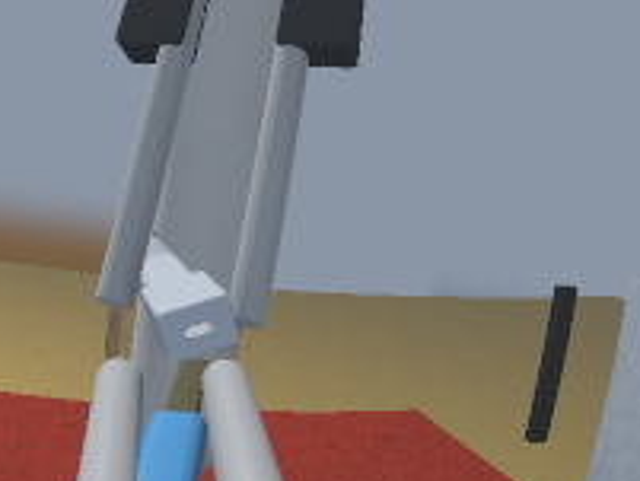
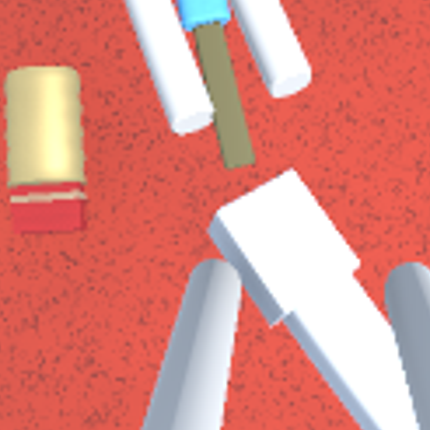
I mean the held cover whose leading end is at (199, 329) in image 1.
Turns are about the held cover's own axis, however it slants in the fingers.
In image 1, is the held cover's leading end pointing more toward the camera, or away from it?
Toward
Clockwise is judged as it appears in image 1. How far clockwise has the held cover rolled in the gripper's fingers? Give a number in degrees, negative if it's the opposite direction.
-16
